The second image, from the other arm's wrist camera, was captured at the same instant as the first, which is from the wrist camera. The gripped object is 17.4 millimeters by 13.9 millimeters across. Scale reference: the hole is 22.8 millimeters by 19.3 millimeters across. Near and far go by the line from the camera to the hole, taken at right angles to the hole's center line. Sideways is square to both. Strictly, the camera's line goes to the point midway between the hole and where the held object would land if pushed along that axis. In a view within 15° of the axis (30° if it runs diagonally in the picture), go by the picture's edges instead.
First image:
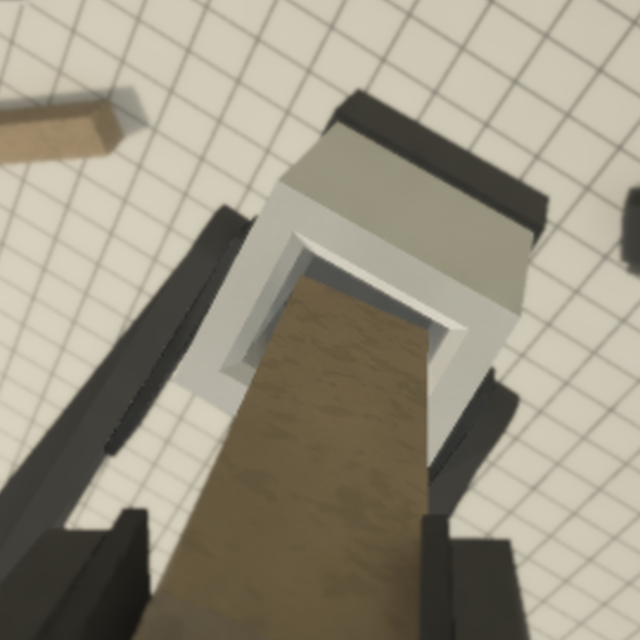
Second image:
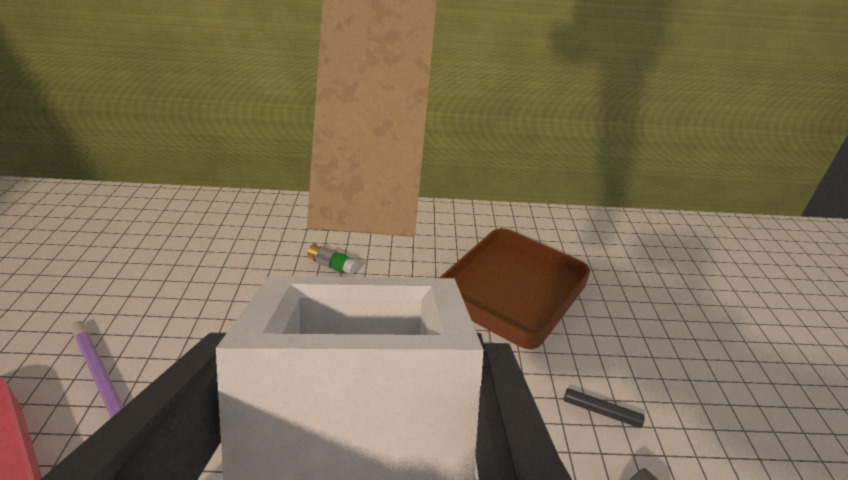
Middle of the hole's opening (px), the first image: (342,350)
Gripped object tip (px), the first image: (342,351)
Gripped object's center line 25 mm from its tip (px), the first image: (326,416)
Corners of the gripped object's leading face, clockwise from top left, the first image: (300,274), (428,330), (383,426), (256,371)
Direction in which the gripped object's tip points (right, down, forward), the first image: [0.00, -0.23, 0.97]
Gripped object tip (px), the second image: (360,229)
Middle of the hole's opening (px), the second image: (358,306)
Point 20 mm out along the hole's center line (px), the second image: (359,189)
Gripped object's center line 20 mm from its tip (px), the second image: (369,112)
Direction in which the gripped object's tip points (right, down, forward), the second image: [-0.09, 0.99, 0.10]
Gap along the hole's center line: 12.3 mm
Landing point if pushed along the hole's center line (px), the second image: (359,296)
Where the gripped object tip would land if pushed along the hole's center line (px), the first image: (359,319)
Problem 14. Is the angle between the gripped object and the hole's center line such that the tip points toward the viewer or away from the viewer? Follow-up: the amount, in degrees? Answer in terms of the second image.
7.2 degrees toward
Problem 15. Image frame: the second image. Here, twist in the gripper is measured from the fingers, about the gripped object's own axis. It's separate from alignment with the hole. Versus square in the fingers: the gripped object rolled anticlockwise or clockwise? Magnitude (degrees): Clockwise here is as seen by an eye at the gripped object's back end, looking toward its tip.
23.2 degrees clockwise
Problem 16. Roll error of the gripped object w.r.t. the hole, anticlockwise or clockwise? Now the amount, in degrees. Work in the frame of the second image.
4.4 degrees anticlockwise
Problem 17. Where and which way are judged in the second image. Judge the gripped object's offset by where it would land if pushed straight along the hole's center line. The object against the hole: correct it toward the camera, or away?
toward the camera
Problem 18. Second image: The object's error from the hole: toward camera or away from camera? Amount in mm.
Away from camera, 5.2 mm.
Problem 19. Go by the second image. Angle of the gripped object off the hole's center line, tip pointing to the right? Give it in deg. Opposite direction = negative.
-4.0
